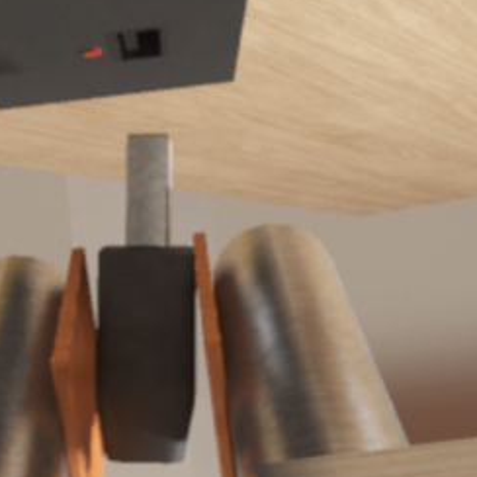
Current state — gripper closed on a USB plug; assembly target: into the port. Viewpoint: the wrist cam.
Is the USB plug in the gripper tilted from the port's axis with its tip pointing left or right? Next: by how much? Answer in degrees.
7° right
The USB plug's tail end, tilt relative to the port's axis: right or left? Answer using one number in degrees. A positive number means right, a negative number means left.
-7
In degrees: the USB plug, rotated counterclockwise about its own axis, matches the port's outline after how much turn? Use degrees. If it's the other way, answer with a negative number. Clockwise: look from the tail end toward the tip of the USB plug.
-1
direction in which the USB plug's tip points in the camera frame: [0.01, -0.99, 0.12]
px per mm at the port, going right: 8.9
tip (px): (150, 137)
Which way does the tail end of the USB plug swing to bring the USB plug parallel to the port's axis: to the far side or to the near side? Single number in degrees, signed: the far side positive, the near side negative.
-7
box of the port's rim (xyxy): [113, 27, 161, 60]
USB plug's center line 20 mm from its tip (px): (148, 320)
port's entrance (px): (138, 45)
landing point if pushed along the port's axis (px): (139, 46)
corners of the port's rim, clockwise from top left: (113, 33), (159, 27), (161, 55), (119, 60)
